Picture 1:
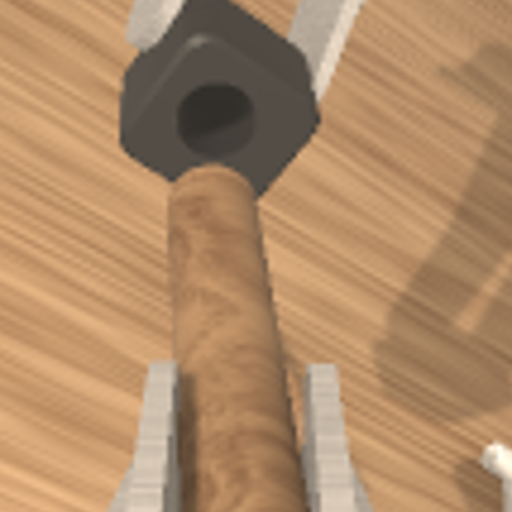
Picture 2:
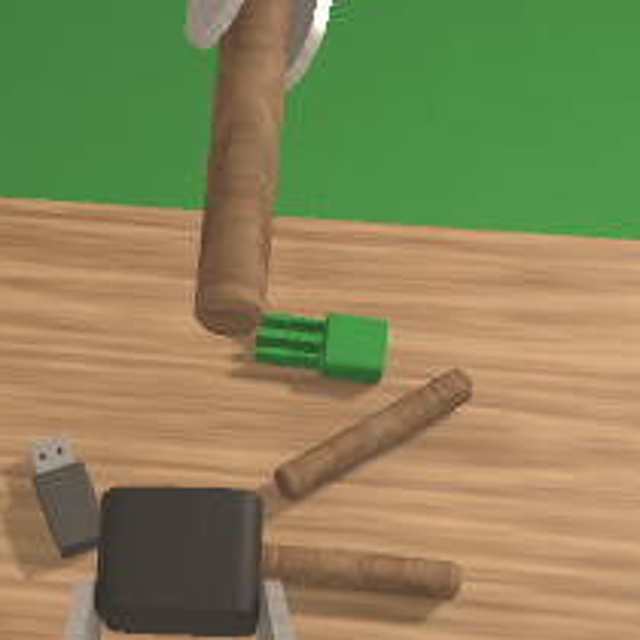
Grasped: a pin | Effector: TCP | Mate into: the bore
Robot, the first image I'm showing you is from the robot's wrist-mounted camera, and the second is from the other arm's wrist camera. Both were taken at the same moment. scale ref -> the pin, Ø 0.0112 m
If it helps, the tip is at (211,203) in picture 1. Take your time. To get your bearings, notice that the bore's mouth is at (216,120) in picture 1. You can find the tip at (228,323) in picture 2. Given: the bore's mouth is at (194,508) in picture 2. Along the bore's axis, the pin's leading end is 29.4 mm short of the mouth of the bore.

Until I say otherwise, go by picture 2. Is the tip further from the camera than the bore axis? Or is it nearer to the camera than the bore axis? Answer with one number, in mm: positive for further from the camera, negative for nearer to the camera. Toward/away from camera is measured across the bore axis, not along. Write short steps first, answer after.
Picture 2: tip at (228,323), bore at (194,508)
Picture 1: tip at (211,203), bore at (216,120)
Let g be the gap along the axis, d the offset away from picture 2's camera, and s the offset to the right in picture 2
s ≈ 4.1 mm
In picture 2 it looks 28.7 mm out along the axis: 0.95 g - 0.32 d + 0.01 s = 28.7
In picture 1 it looks 9.8 mm out along the axis: 0.47 g + 0.68 d - 0.56 s = 9.8
Solving: g = 29.3 mm, d = -2.5 mm
Answer: -2.5
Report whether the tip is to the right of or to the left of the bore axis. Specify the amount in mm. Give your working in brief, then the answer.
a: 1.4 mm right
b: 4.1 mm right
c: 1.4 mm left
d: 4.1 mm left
Tip at (228,323), bore at (194,508)
Gap along the axis ≈ 29.4 mm
Pushed straight in, it lands at (221,503)
Its miss has a component of 27.1 px to the right
Scale that way ≈ 6.59 px/mm
Offset = 27.1 / 6.59 = 4.1 mm
Answer: b
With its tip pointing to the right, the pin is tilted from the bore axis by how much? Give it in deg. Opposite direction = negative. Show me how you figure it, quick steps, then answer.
Tip at (228,323)
50 mm back along its center line: (254,26)
If it were straight, that would be at (239,47)
The difference has a component of 13.7 px to the right
At about 6.11 px/mm, that's 13.7 / 6.11 = 2.2 mm
Its back end leans asin(2.2 / 50) = 3° that way, so its tip points to the left
Answer: -3
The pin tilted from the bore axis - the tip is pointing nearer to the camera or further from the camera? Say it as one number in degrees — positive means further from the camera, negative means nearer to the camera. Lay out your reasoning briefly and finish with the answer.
Tip at (228,323)
50 mm back along its center line: (254,26)
If it were straight, that would be at (239,47)
The difference has a component of 22.4 px nearer to the camera
At about 5.56 px/mm, that's 22.4 / 5.56 = 4.0 mm
Its back end leans asin(4.0 / 50) = 5° that way, so its tip points further from the camera
Answer: 5
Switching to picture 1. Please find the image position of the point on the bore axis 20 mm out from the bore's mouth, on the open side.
(223,193)
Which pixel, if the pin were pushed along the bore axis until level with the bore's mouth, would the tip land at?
(202,92)
